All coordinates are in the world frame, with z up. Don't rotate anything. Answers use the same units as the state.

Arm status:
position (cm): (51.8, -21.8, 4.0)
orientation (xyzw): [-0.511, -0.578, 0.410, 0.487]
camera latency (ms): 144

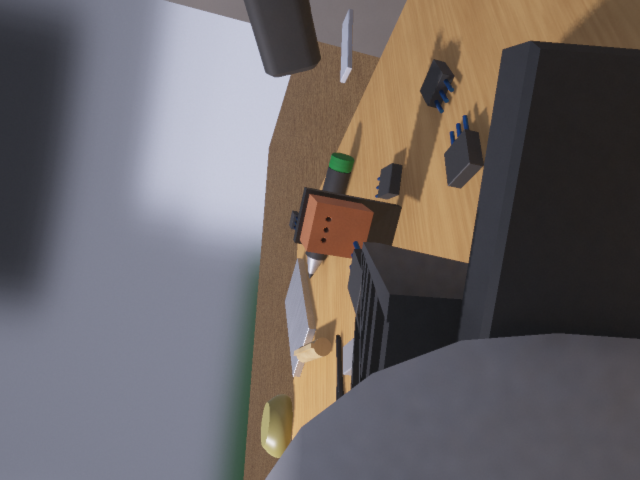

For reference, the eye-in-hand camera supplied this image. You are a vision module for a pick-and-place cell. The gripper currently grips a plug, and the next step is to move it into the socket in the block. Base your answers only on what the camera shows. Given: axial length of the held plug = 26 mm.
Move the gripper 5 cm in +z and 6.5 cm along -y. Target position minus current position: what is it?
(0.0, -6.5, 5.0)
